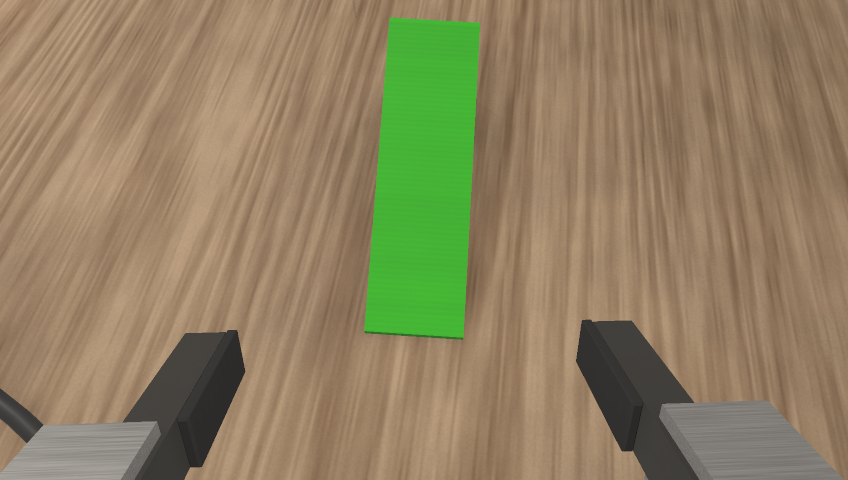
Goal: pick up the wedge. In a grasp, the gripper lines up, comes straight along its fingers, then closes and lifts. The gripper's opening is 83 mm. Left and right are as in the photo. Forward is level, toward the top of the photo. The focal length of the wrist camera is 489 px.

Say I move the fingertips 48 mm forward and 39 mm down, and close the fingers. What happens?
It's held firmly, and lifts cleanly.

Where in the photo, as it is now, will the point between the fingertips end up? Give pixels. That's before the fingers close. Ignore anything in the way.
(412, 240)

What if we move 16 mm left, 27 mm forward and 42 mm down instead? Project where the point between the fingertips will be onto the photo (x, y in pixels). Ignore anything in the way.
(367, 297)

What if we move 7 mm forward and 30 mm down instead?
(412, 348)

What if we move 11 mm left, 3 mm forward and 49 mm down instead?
(380, 372)

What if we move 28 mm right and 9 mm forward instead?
(521, 312)

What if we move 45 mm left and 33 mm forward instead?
(248, 225)
